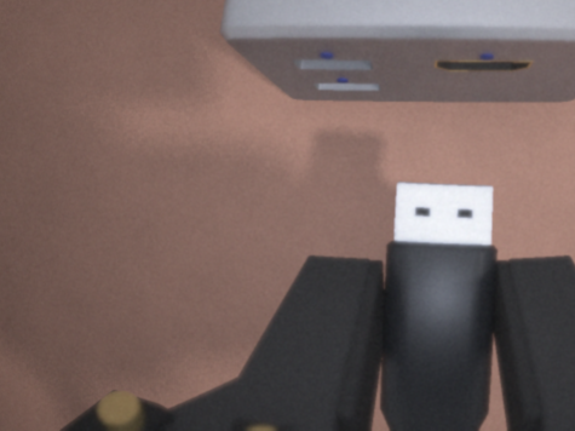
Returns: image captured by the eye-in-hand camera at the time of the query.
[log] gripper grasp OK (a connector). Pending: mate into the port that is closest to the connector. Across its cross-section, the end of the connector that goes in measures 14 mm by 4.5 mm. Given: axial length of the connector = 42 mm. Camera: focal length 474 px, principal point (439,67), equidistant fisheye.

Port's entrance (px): (482,66)
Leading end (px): (444,185)
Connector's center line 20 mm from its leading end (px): (439,314)
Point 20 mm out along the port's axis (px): (485,193)
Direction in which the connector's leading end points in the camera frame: [0.04, -0.95, 0.32]
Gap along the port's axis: 18.7 mm
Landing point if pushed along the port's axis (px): (444,67)
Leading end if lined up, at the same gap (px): (485,184)
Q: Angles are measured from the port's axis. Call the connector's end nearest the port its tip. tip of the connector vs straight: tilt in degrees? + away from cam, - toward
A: +2.2°
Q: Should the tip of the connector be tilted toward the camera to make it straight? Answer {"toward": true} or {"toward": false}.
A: {"toward": true}
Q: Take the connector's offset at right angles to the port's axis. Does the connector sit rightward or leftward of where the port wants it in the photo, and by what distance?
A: Leftward, 6.1 mm
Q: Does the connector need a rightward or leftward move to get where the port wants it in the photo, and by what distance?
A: Rightward, 6.1 mm
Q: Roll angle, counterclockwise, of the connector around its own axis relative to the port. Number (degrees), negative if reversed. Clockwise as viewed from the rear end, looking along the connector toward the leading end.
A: 1.7
